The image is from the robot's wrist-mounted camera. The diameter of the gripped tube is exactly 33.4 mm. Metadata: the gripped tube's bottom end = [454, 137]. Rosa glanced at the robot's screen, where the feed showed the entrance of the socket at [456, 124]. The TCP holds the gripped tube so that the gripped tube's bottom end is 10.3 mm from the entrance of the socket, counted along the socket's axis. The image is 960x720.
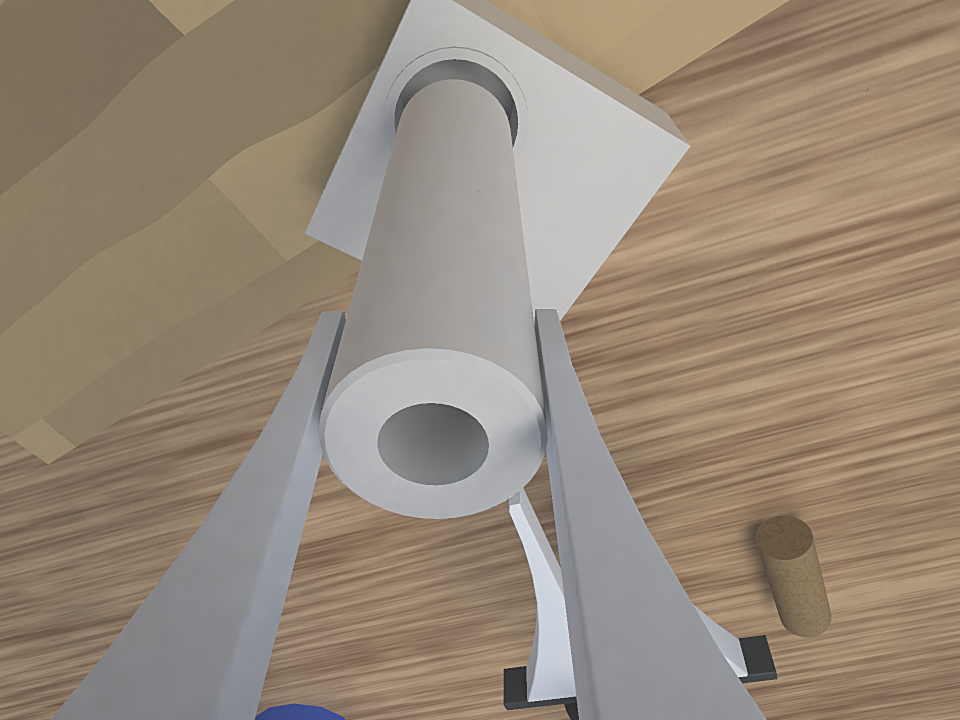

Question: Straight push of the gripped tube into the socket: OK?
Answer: Yes. It's lined up and straight, so slide it straight in.
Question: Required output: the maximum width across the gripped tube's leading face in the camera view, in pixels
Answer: 113
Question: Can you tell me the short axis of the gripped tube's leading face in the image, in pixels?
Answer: 110
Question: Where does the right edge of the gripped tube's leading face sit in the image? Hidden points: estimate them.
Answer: [510, 142]
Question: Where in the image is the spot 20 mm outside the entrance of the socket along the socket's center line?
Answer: [454, 147]
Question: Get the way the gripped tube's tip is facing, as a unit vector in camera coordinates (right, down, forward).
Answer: [-0.01, -0.59, 0.81]
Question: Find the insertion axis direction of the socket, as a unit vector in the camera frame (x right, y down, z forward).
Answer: [-0.01, -0.59, 0.81]
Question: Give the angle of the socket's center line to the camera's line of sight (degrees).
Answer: 18
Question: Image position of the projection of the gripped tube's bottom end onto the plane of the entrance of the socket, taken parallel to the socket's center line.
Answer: [455, 126]
